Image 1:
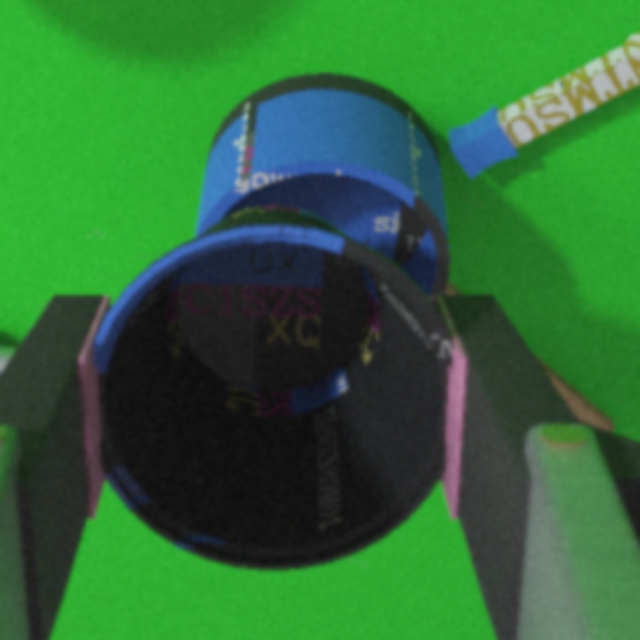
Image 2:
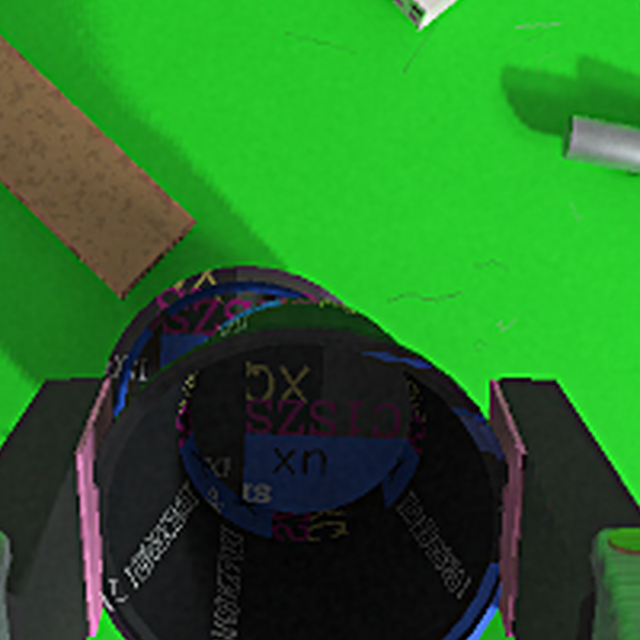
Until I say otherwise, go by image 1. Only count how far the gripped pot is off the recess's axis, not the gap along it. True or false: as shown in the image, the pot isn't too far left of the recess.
False

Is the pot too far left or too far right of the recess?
left

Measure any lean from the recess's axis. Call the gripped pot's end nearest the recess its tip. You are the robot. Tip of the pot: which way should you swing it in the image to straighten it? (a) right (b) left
a

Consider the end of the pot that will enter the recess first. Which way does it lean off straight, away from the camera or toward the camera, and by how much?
Away from the camera, 21°
